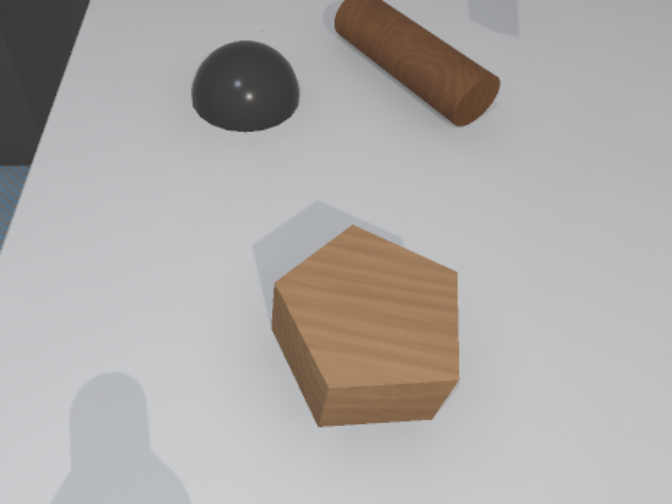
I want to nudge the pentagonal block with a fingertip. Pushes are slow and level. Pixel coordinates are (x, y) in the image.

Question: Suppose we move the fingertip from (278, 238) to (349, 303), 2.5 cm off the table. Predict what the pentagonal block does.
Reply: It slides along with almost no turn.
